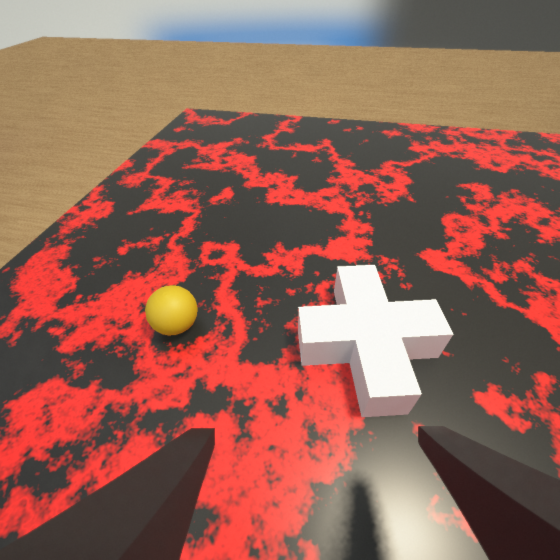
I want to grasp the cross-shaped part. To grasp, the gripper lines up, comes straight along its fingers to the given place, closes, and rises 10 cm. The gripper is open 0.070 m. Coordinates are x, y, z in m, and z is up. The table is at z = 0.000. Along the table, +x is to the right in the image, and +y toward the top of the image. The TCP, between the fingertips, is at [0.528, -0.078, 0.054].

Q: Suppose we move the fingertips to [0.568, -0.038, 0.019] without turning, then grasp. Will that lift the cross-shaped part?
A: Yes.

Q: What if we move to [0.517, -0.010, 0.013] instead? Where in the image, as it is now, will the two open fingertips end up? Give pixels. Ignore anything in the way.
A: [223, 337] and [344, 335]

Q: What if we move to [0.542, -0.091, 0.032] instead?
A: [258, 492] and [450, 491]

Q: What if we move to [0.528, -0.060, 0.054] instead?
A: [221, 388] and [404, 386]

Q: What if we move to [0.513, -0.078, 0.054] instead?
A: [174, 436] and [376, 434]
